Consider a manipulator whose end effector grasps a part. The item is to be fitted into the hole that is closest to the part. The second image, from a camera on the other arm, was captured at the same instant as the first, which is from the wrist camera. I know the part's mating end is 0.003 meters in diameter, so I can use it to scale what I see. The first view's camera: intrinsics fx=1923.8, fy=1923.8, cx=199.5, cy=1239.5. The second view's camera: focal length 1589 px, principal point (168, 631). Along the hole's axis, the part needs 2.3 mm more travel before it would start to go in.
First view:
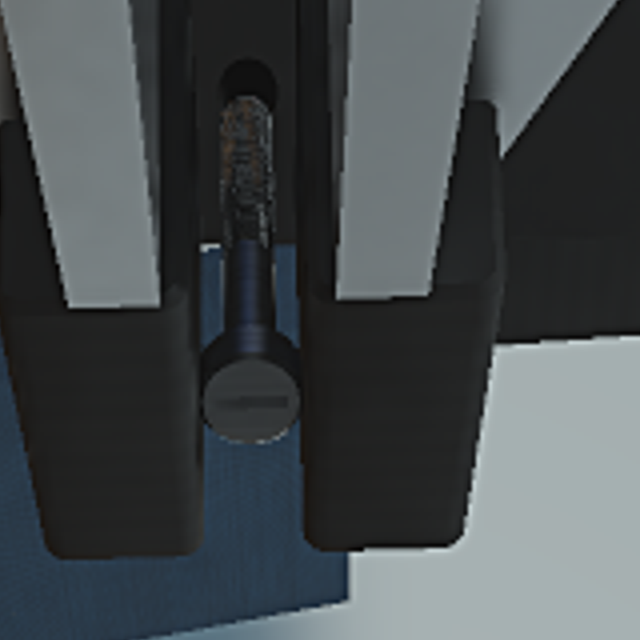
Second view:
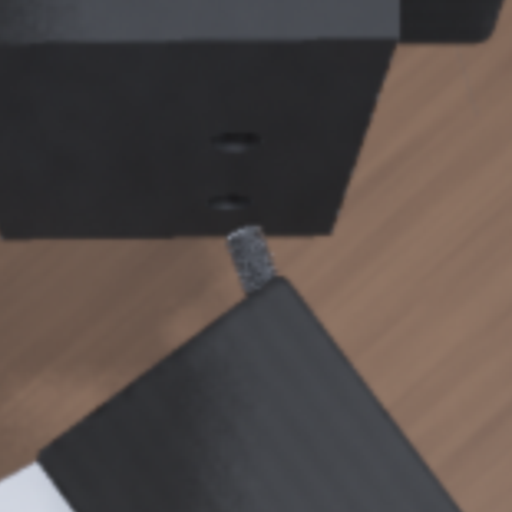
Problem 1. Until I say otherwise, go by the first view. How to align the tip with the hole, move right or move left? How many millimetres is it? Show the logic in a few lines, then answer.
Tip at (246, 120), hole at (247, 93)
Gap along the axis ≈ 2.3 mm
Pushed straight in, it lands at (246, 111)
Its miss has a component of 1.4 px left
Scale that way ≈ 16.76 px/mm
Offset = 1.4 / 16.76 = 0.1 mm
Answer: 0.1 mm right
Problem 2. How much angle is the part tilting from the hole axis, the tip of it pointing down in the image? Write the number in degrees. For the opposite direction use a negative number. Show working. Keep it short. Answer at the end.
Tip at (246, 120)
20 mm back along its center line: (249, 340)
If it were straight, that would be at (247, 209)
The difference has a component of 138.1 px down in the image
At about 20.56 px/mm, that's 138.1 / 20.56 = 6.7 mm
Its rear end leans asin(6.7 / 20) = 20° that way, so its tip points up in the image
Answer: -20
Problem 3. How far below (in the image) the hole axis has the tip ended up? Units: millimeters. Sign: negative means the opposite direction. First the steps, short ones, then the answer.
Tip at (246, 120), hole at (247, 93)
Gap along the axis ≈ 2.3 mm
Pushed straight in, it lands at (246, 111)
Its miss has a component of 18.2 px down in the image
Scale that way ≈ 19.12 px/mm
Offset = 18.2 / 19.12 = 1.0 mm
Answer: 1.0
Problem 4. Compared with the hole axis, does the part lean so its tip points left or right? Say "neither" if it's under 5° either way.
neither
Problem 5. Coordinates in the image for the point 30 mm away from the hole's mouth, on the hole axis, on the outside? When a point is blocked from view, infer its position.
(250, 229)
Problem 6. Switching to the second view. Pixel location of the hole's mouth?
(229, 202)
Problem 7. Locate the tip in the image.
(242, 234)
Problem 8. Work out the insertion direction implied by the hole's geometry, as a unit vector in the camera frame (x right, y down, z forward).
[-0.01, -1.00, 0.04]
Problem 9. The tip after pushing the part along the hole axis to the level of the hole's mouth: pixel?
(242, 203)
